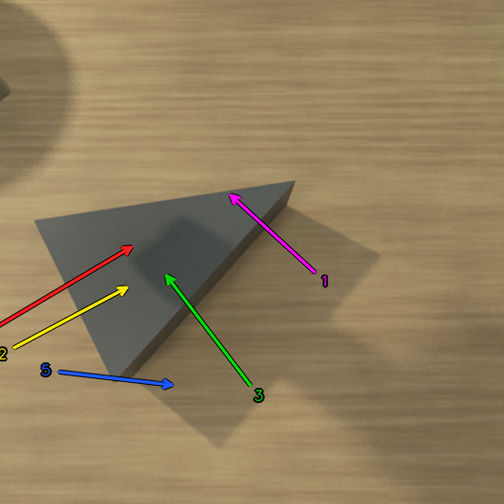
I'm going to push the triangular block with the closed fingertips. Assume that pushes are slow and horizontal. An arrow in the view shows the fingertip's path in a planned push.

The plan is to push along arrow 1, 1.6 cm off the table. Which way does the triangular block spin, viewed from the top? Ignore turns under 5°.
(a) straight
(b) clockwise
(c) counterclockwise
c
